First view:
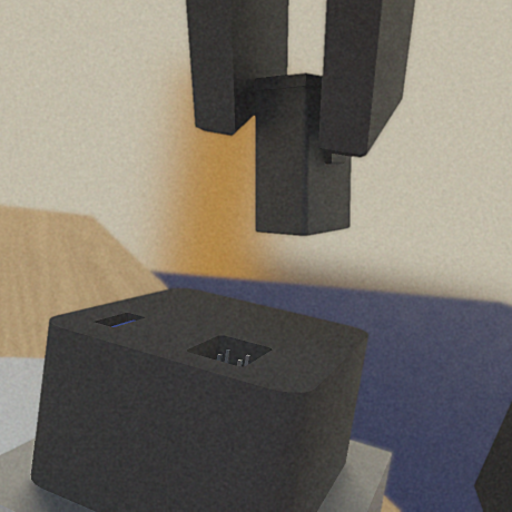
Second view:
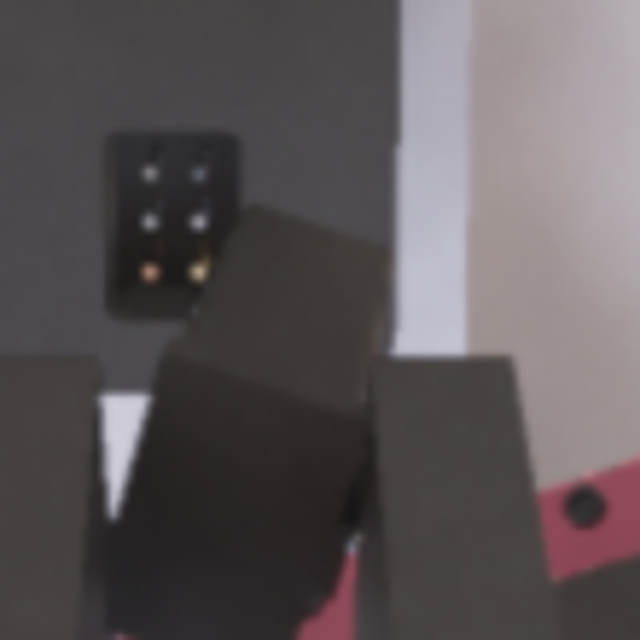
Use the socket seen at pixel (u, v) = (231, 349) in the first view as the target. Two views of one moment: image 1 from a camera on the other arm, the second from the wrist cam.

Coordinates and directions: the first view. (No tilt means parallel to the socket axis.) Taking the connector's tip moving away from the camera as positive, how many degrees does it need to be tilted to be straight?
-2°
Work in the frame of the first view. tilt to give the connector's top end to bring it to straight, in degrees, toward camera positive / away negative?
-2°
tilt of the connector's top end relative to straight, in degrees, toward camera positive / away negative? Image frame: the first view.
+2°
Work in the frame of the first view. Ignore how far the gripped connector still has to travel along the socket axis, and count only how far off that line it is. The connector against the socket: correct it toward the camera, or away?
away
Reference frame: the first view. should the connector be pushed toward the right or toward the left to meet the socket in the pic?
toward the left
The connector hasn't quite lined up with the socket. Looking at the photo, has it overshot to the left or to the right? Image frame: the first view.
It has overshot to the right.
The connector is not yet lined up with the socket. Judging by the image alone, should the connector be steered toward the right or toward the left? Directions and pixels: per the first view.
Toward the left
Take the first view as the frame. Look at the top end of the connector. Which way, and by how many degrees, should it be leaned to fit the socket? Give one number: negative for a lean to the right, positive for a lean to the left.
-9°
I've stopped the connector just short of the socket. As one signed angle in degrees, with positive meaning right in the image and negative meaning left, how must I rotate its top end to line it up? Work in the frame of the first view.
9°
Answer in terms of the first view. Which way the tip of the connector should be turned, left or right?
It should be turned to the left.
